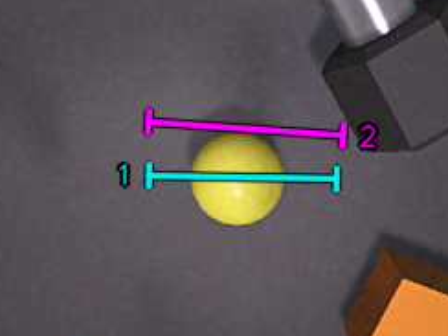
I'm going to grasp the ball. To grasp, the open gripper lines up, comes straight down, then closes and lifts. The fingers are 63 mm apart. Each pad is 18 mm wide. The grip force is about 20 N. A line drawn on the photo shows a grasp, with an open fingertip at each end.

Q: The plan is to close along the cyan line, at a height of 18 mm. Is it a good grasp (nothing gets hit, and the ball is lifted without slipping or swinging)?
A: Yes.
